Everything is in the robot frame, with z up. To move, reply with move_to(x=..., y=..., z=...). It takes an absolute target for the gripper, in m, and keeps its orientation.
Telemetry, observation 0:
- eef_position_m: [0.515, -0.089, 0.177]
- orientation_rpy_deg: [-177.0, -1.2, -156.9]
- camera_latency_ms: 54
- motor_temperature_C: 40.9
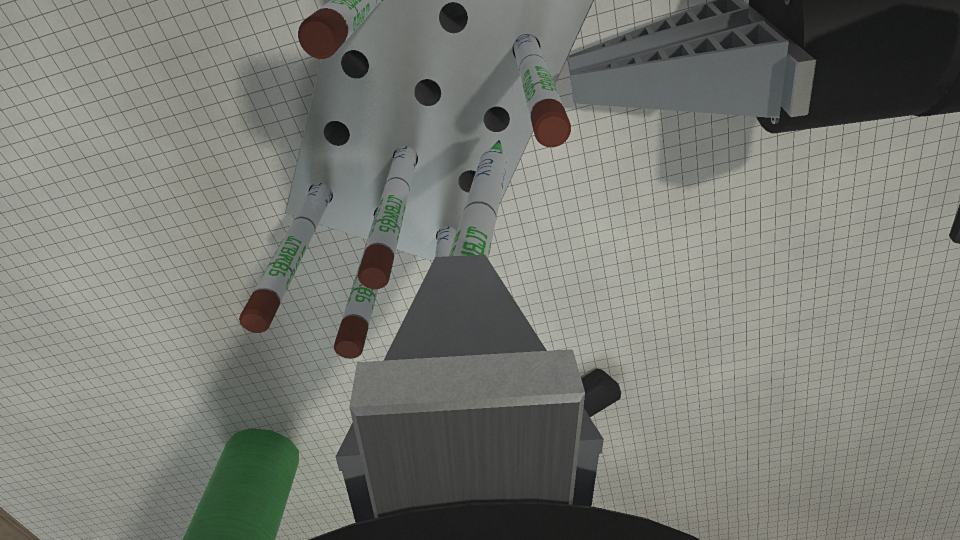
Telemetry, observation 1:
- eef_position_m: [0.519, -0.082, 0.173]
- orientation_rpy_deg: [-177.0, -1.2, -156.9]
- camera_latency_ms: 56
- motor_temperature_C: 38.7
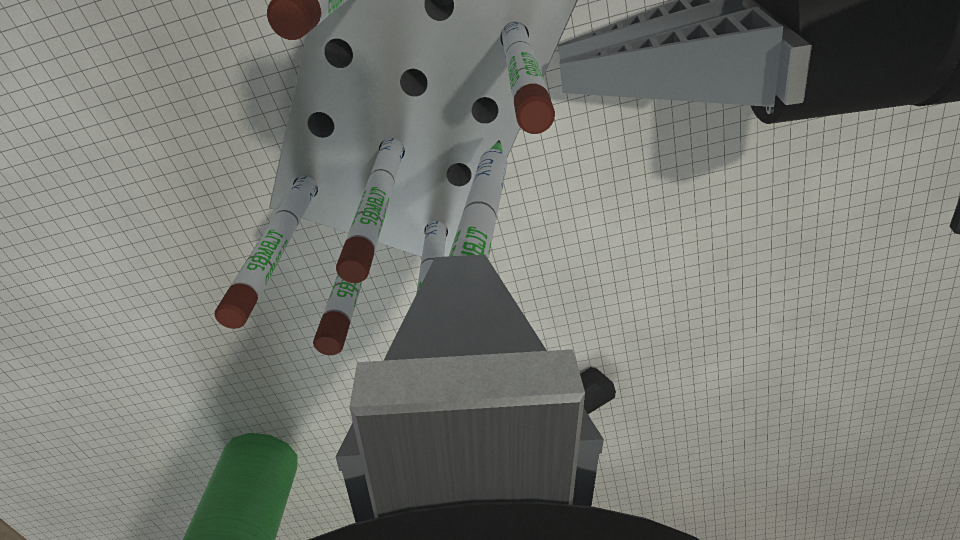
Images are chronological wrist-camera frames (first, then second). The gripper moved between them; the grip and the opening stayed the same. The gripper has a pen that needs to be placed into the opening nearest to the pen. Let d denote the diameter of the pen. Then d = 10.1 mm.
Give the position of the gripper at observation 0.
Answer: [0.515, -0.089, 0.177]
